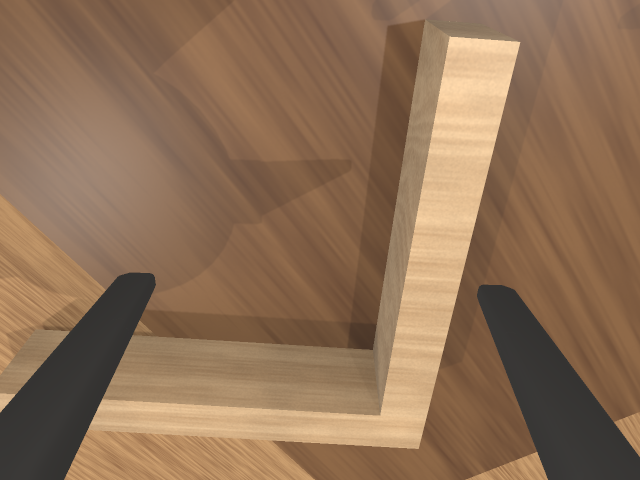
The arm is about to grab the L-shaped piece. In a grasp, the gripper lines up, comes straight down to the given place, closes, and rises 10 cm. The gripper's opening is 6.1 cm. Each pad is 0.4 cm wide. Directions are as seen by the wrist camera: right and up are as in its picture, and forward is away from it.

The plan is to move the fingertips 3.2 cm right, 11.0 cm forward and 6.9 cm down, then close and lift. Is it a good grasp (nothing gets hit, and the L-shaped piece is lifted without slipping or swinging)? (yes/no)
no

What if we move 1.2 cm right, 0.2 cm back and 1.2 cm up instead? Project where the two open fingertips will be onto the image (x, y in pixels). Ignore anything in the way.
[215, 218] and [545, 230]

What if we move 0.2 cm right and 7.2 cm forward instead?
[231, 263] and [415, 269]
